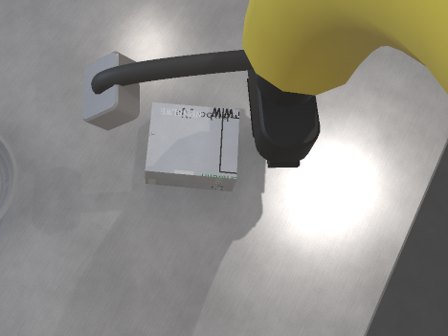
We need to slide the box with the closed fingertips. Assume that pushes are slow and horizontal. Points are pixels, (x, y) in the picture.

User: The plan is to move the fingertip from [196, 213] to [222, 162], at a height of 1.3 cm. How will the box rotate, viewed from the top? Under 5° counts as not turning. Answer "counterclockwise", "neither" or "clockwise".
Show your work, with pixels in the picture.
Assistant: In the picture, it goes mostly up.
The center of mass is at [192, 146].
The push's line passes right of the center of mass.
Pushing up, right of the center of mass, turns it counterclockwise.
Answer: counterclockwise
